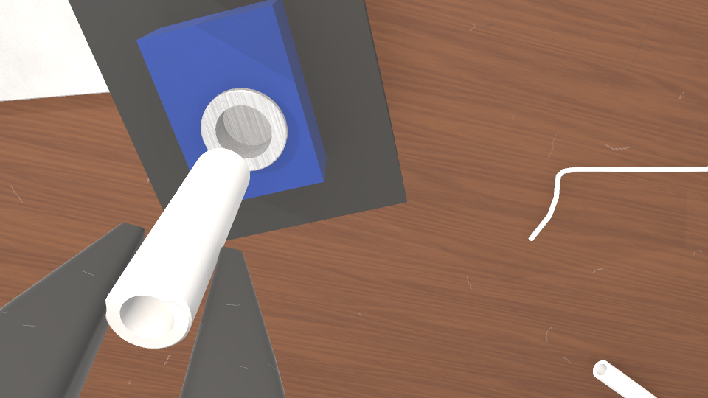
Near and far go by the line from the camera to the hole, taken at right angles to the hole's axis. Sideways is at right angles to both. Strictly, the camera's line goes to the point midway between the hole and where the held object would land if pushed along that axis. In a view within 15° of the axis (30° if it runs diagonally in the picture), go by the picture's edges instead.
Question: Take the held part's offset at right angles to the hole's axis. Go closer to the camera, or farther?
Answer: Closer.
